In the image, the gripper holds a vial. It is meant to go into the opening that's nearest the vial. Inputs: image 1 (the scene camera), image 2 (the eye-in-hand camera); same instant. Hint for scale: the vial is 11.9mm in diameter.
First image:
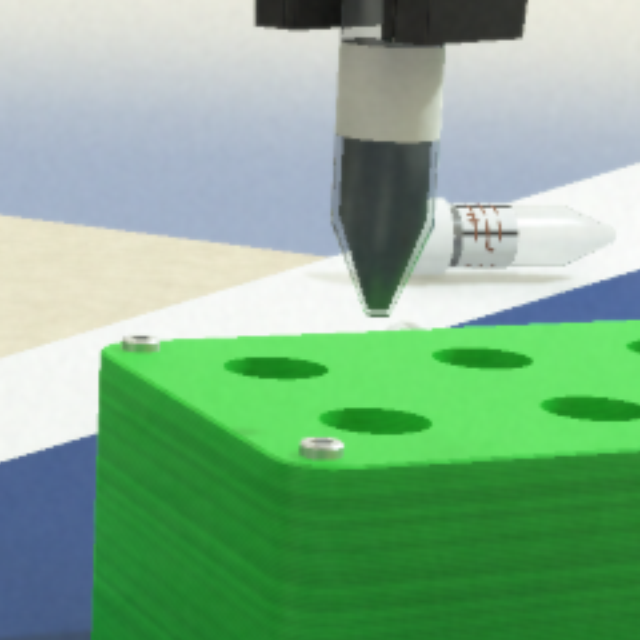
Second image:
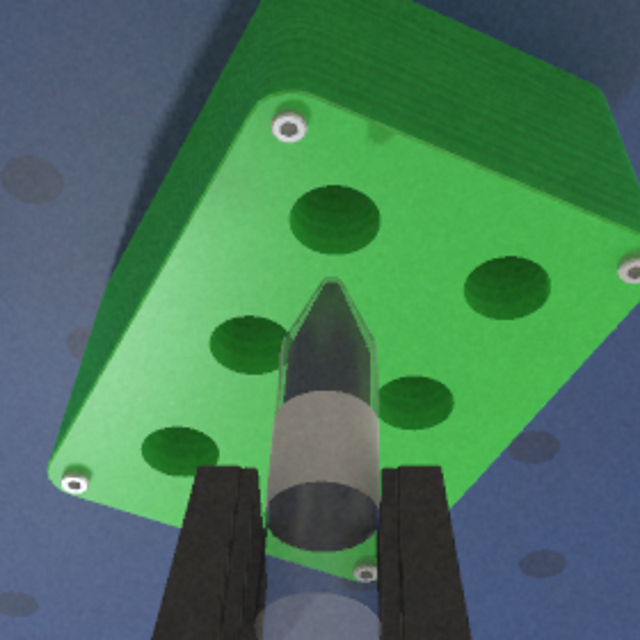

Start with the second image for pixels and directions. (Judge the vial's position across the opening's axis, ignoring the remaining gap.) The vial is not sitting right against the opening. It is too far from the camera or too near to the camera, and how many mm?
Too near to the camera, by 0.7 mm.
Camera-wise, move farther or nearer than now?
Farther
